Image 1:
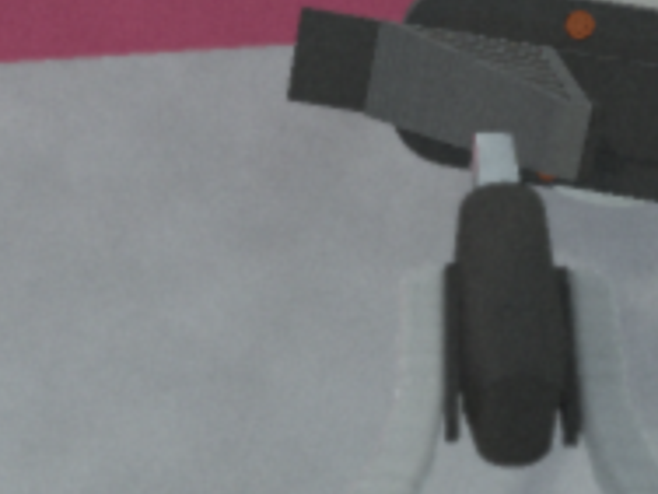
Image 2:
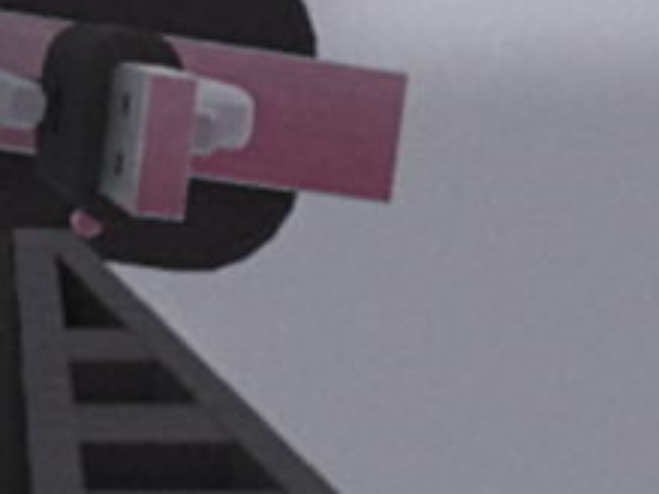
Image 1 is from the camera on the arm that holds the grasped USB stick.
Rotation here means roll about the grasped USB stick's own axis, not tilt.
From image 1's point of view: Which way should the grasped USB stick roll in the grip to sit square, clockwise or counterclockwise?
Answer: Counterclockwise
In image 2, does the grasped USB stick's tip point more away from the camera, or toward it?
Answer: Toward
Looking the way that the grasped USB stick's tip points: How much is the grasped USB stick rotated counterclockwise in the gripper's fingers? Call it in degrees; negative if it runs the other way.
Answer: -1.9
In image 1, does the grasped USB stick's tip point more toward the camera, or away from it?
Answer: Away
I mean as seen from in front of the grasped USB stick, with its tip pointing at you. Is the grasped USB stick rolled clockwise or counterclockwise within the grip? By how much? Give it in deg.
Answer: 1.9° counterclockwise
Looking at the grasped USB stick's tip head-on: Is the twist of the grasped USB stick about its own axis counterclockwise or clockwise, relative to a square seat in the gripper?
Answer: Counterclockwise
